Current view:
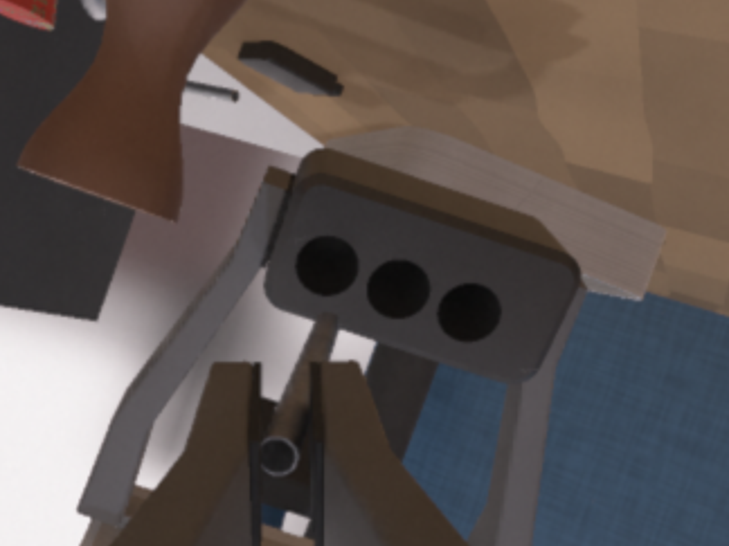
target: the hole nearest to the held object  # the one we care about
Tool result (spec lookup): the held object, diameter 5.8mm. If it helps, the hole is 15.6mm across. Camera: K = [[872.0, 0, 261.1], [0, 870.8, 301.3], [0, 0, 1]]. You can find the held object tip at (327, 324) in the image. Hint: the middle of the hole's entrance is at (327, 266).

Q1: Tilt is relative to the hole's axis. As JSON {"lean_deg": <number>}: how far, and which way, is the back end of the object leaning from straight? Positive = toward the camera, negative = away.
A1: {"lean_deg": 6}
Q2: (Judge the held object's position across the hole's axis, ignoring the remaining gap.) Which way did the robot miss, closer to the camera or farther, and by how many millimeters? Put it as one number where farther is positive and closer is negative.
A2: +5 mm
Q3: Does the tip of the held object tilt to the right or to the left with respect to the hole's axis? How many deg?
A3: 5 degrees right
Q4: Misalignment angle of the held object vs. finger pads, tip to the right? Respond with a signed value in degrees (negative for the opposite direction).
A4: +8
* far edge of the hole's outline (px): (326, 296)
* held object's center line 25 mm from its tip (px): (314, 358)
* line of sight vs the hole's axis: 17 degrees
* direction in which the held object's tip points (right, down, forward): [0.17, -0.23, 0.96]
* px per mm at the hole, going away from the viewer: 3.9
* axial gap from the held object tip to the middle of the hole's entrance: 26 mm
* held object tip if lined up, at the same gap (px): (326, 302)
